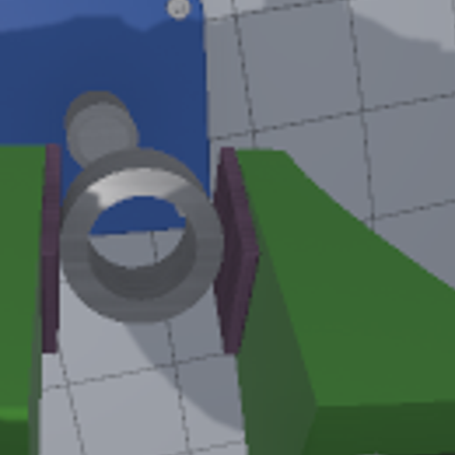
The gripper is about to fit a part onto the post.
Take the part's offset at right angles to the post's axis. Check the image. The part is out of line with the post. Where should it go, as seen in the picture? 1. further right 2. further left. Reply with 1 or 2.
2

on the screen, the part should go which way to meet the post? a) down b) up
b

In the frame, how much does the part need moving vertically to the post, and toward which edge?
3.1 mm, toward the top edge

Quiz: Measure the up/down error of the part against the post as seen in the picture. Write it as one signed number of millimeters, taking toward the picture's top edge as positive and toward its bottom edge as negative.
-3.1 mm
